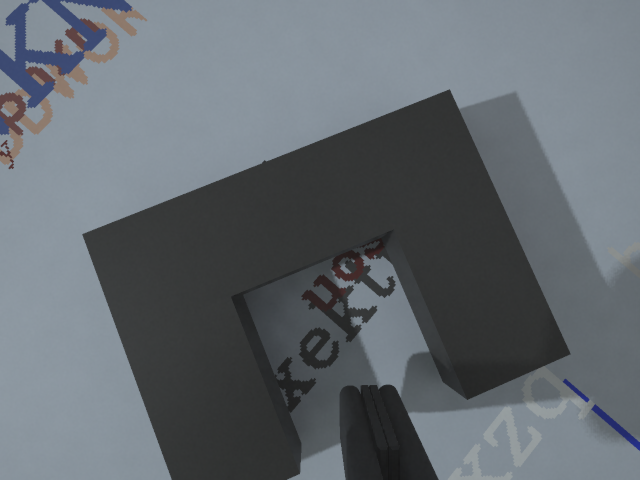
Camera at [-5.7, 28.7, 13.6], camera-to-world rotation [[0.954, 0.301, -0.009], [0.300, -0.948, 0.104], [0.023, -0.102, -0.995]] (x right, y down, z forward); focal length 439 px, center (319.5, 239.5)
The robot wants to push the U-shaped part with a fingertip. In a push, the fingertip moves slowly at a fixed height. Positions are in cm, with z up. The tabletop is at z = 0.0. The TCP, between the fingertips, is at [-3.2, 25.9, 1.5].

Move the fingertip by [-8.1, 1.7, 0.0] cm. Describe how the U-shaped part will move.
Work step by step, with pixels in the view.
The push goes from [368, 414] to [102, 261].
In the view, it goes mostly left.
The center of mass is at [317, 275].
The push's line passes below the center of mass.
Pushing left, below the center of mass, turns it clockwise.
Answer: It slides, and turns clockwise by about 40° (seen from above).

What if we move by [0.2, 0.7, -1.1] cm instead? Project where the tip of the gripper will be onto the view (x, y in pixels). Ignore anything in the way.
[377, 383]
